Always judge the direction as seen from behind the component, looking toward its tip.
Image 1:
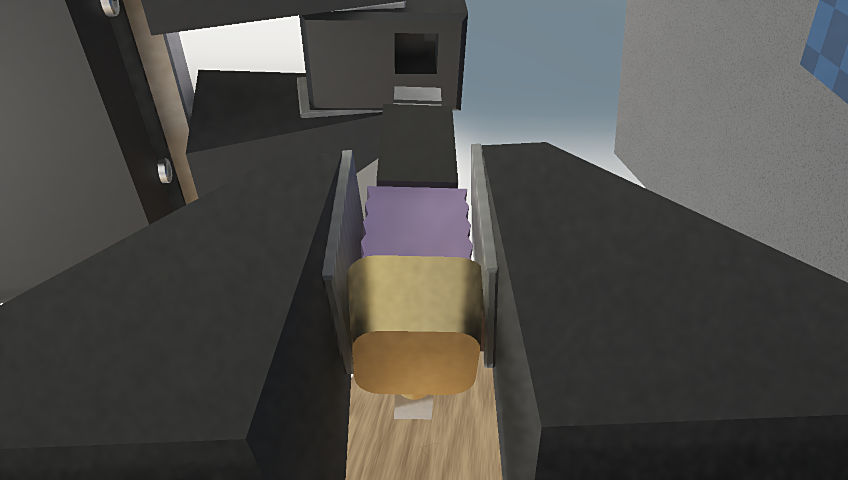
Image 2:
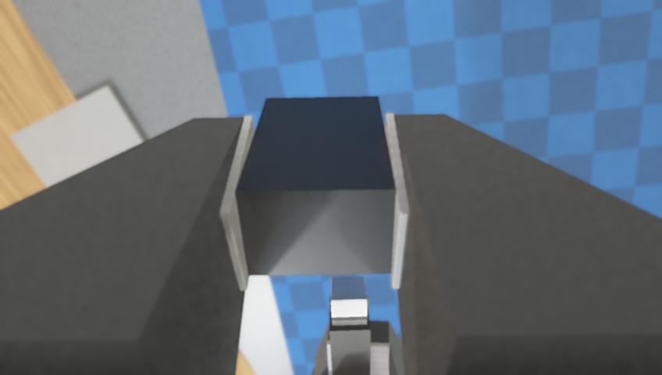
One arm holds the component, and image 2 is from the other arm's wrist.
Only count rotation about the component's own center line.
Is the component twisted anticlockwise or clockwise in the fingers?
clockwise
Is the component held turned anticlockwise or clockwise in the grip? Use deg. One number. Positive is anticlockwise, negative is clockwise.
-5
